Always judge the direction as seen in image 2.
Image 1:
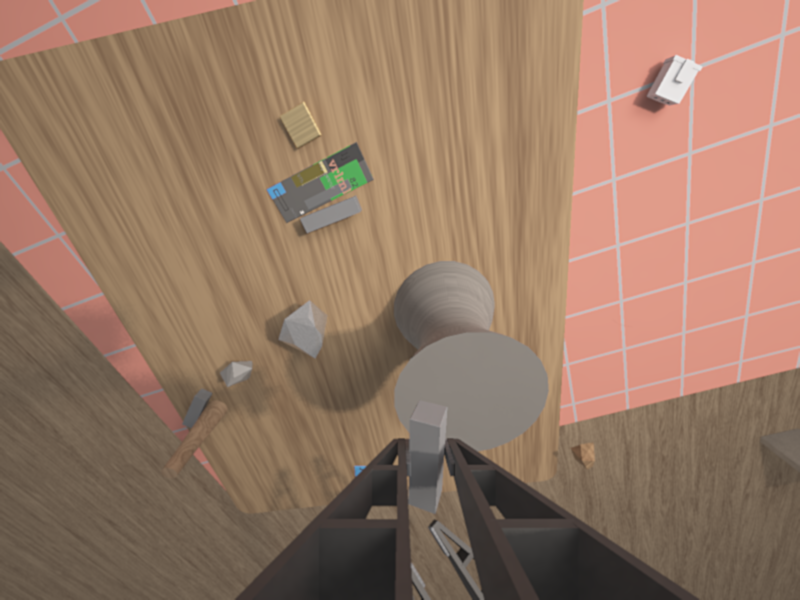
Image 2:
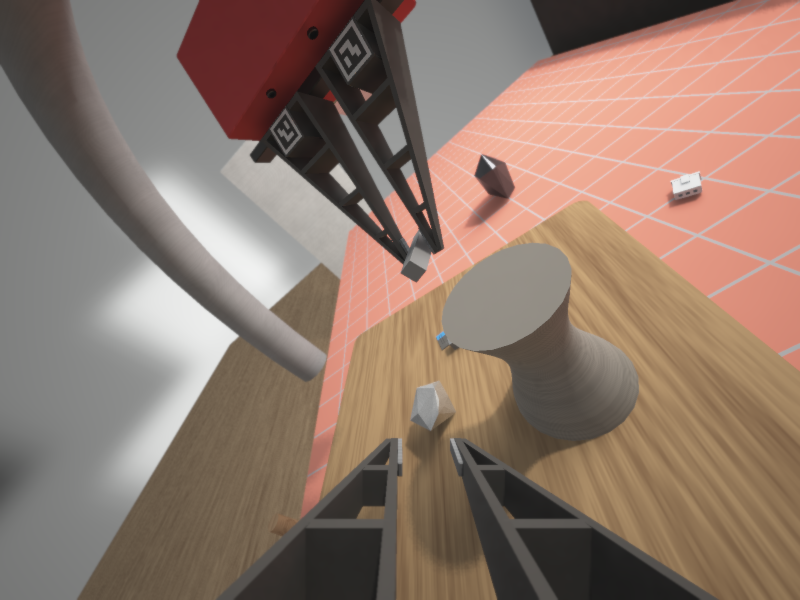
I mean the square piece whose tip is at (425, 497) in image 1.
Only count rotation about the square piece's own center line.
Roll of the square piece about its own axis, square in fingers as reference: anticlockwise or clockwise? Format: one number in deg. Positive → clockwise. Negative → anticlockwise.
-21
